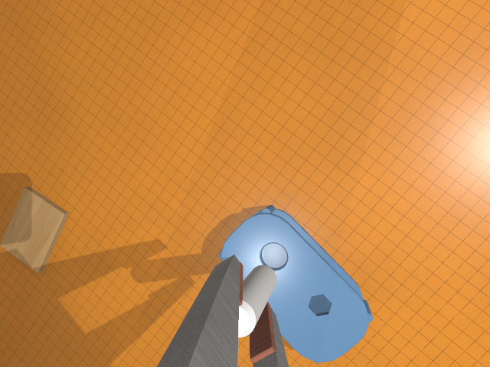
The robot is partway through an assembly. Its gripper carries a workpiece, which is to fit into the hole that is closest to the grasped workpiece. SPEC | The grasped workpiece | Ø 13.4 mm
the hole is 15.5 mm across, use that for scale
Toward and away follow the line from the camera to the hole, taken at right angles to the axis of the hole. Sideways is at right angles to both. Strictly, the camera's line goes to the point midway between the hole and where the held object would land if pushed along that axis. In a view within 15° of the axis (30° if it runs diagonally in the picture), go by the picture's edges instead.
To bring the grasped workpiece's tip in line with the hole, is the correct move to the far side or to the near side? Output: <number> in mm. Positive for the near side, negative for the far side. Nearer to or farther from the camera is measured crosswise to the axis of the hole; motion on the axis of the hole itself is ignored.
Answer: 2.3
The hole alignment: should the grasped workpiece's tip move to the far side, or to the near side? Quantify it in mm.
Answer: Near side, 2.3 mm
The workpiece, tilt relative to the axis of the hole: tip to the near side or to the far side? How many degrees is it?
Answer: Far side, 1 degree
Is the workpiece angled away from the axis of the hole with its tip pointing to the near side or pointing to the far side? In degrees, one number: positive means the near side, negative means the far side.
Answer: -1
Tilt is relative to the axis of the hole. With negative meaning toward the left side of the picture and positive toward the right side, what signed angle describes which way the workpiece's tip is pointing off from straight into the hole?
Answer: +2°
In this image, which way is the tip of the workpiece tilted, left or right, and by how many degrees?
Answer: Right, 2 degrees
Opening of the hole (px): (273, 256)
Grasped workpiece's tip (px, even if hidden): (263, 277)
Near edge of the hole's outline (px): (279, 245)
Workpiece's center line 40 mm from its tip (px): (243, 308)
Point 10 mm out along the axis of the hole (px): (271, 261)
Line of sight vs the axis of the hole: 17 degrees
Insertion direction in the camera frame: [0.23, -0.04, 0.97]
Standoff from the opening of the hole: 30.8 mm
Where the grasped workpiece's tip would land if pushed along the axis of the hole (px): (273, 260)
